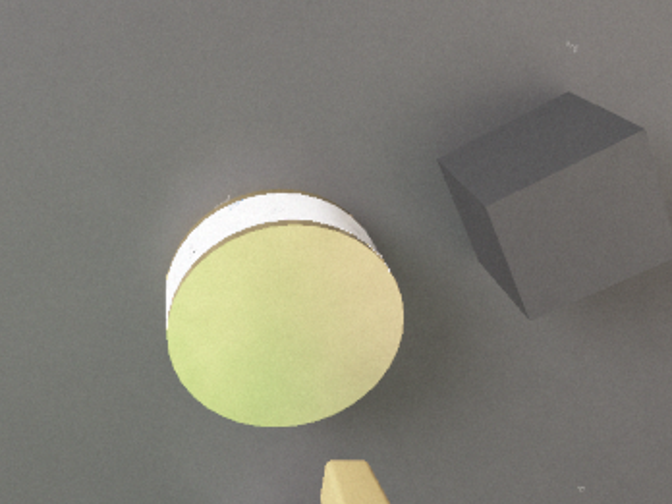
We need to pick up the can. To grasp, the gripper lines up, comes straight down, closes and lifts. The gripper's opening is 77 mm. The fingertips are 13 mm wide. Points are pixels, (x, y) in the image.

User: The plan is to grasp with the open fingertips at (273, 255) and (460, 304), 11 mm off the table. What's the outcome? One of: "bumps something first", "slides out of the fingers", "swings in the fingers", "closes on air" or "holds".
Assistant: bumps something first
